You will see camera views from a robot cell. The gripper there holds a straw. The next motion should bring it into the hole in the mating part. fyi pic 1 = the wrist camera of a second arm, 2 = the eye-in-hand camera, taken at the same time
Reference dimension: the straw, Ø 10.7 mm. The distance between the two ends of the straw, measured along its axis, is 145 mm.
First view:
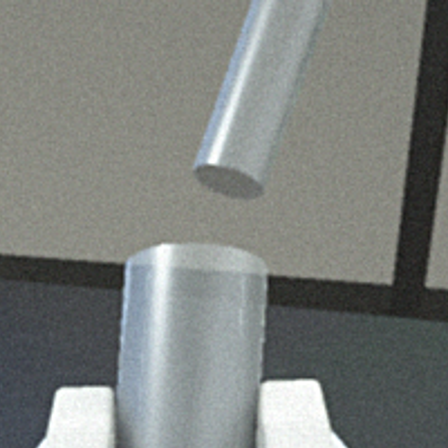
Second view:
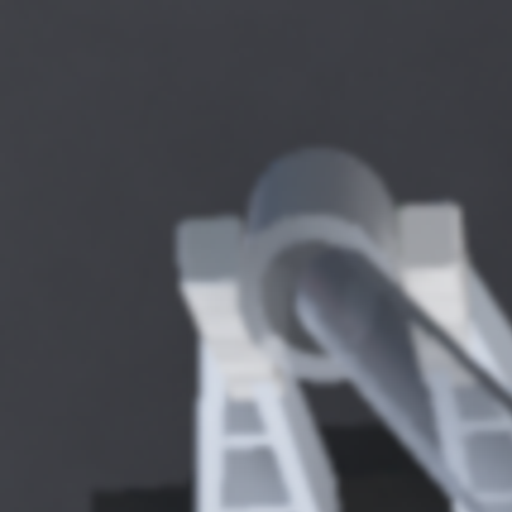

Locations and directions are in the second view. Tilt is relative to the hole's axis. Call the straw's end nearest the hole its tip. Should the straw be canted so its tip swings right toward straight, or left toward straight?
Right
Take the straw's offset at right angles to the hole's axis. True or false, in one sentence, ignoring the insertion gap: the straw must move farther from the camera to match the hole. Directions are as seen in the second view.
True, it must move farther from the camera.
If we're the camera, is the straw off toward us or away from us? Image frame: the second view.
toward us
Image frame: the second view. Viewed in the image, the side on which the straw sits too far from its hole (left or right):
Right
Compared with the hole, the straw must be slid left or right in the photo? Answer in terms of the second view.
Left
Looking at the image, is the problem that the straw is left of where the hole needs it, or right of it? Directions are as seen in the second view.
It's right of it.
